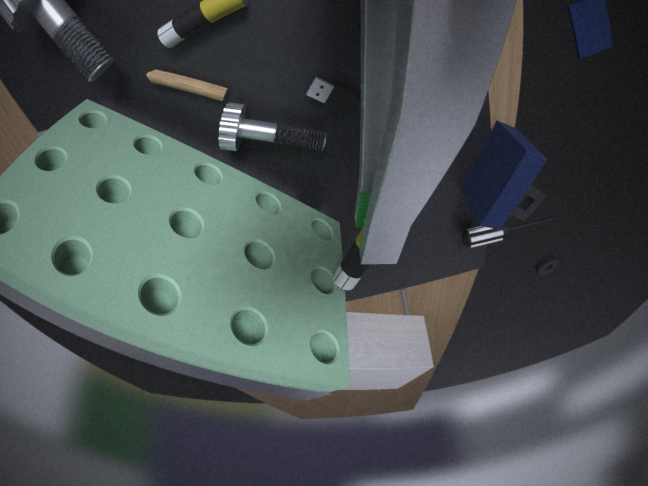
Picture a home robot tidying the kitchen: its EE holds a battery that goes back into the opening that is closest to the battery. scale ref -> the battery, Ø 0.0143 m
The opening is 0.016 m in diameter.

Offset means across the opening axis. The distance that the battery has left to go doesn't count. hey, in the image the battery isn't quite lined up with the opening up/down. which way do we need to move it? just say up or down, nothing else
up
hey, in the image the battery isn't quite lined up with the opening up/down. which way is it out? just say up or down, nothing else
down
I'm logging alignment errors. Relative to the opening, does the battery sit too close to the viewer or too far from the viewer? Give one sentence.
It sits too far from the viewer.
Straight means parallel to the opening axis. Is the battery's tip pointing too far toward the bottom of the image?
Yes
